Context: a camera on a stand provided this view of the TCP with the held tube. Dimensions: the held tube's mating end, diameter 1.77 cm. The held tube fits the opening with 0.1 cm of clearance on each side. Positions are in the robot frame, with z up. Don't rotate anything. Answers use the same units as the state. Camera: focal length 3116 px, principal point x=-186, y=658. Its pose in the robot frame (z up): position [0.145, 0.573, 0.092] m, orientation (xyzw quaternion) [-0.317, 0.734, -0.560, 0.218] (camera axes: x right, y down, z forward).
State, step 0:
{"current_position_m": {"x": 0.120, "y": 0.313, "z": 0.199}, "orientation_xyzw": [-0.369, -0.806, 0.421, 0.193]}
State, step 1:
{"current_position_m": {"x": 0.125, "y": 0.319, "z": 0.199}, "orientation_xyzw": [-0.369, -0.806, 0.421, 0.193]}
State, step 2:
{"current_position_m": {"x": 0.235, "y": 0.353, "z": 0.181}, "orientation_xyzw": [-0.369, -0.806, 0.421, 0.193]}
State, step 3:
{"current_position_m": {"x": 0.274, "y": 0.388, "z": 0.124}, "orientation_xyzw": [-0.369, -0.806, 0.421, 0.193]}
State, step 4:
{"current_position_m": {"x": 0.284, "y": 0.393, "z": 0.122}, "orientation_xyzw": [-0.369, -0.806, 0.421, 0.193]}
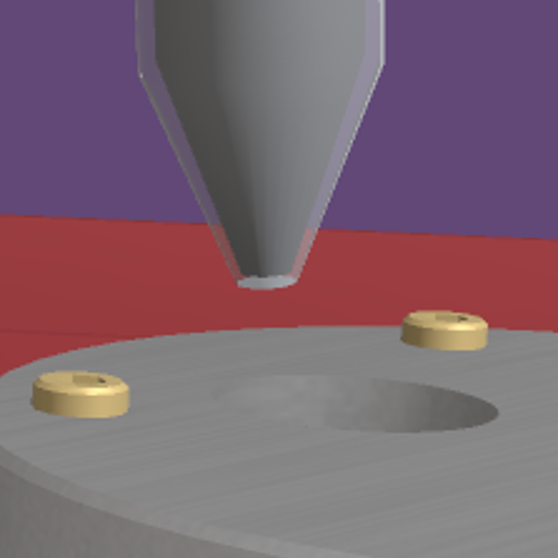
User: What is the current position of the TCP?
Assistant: {"x": 0.284, "y": 0.393, "z": 0.122}
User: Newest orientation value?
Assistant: [-0.369, -0.806, 0.421, 0.193]
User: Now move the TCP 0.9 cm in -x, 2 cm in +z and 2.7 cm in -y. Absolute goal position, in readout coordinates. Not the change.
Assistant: {"x": 0.275, "y": 0.366, "z": 0.142}
